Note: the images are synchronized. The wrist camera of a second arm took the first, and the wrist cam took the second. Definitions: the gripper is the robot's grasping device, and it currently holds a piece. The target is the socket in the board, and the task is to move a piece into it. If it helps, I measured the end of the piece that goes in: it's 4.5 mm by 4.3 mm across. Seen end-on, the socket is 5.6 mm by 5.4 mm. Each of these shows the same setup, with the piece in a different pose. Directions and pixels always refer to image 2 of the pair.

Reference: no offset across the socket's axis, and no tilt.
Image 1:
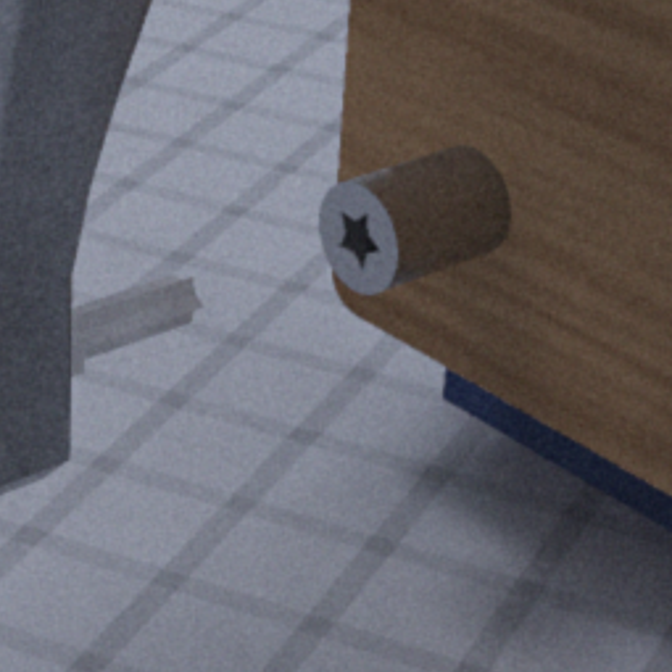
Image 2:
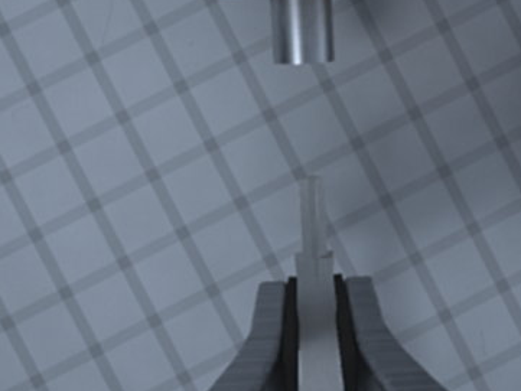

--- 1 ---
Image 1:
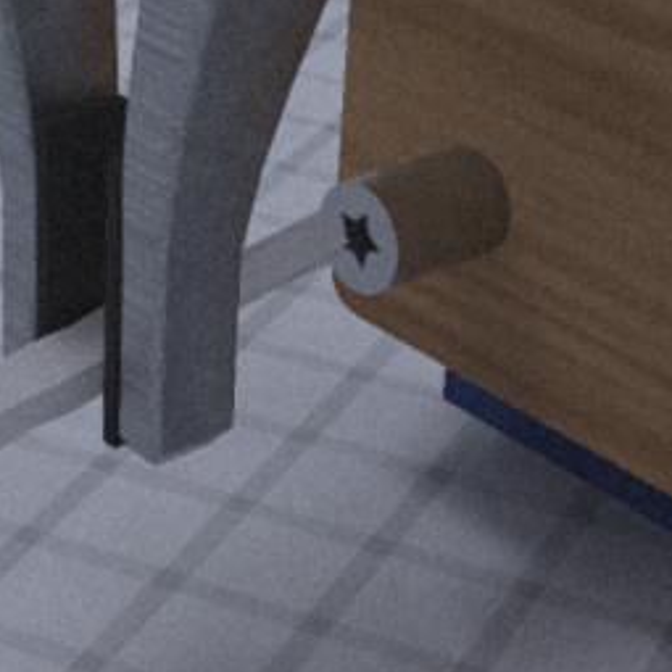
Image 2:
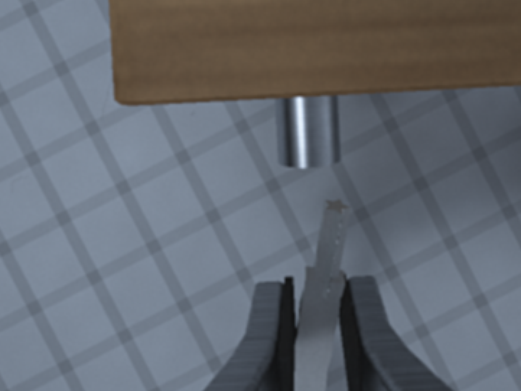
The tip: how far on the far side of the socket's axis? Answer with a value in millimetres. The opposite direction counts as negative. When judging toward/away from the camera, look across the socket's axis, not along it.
-4.1
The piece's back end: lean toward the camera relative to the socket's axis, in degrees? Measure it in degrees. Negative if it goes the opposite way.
-17
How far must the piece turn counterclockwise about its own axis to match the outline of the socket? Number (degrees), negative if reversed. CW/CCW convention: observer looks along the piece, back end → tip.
0
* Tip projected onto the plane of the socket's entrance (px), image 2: [334, 164]
